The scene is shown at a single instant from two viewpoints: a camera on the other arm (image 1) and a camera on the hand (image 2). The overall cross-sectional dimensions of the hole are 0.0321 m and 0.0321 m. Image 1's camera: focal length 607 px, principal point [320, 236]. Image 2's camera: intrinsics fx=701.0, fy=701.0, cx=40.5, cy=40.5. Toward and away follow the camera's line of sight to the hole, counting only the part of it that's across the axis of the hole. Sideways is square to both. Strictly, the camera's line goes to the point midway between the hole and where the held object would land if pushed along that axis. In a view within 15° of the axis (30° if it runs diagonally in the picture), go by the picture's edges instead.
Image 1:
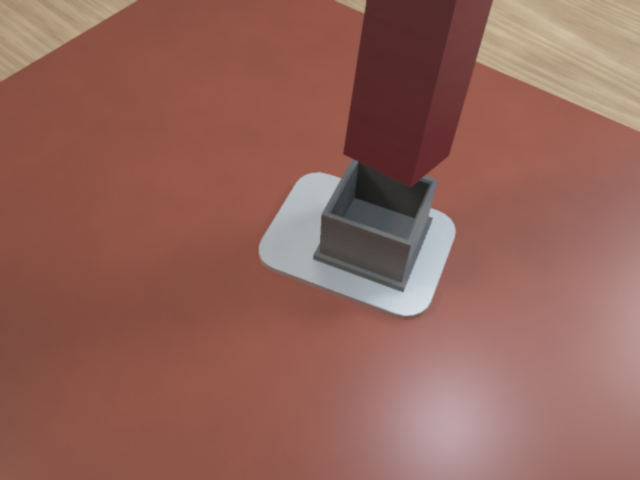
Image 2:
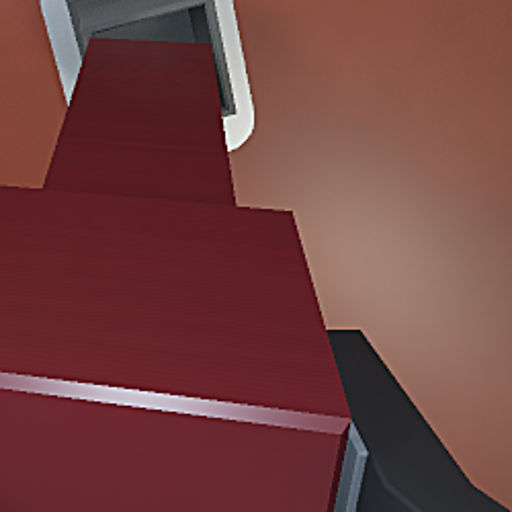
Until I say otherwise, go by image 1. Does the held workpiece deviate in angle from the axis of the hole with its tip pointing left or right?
left
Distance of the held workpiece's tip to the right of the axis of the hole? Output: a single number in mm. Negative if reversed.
3.2
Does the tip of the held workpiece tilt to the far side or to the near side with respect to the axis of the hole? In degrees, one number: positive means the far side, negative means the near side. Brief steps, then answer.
If it were straight, the held workpiece would be seen about 46° from end-on
It's seen about 59° from end-on
Its back end leans 59 - 46 = 13° to the far side, so its tip points to the near side
Final answer: -13
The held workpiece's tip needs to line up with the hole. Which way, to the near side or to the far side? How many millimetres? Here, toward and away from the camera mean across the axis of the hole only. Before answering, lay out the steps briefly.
Image 1: tip at [396, 155], hole at [381, 196]
Image 2: tip at [146, 95], hole at [161, 72]
Let g be the gap along the axis, d the offset away from image 1's camera, and s the offset to the right in image 1
s ≈ 3.2 mm
In image 1 it looks 17.0 mm out along the axis: 0.66 g + 0.75 d - 0.01 s = 17.0
In image 2 it looks -6.6 mm across the axis (right is positive): -0.99 d + 0.13 s = -6.6
Solving: g = 17.8 mm, d = 7.1 mm
Final answer: 7.1 mm to the near side
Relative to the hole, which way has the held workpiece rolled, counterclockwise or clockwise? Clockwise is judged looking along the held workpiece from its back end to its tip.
clockwise
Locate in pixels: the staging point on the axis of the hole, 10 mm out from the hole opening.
[384, 180]
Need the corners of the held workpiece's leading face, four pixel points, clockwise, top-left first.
[342, 154], [384, 126], [449, 155], [410, 187]
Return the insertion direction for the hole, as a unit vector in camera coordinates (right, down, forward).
[-0.03, 0.60, 0.80]
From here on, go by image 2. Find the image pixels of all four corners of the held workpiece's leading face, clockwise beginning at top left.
[89, 37], [210, 43], [202, 151], [87, 142]
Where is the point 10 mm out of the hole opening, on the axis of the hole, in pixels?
[169, 83]
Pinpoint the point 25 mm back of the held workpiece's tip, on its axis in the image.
[143, 139]
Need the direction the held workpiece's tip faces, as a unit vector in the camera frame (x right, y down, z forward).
[0.17, -0.34, 0.93]
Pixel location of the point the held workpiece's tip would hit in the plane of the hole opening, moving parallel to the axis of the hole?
[135, 73]
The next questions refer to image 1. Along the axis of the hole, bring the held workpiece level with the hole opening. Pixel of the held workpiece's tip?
[391, 185]
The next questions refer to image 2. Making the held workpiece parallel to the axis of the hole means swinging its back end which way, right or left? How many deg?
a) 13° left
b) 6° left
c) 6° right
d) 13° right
d
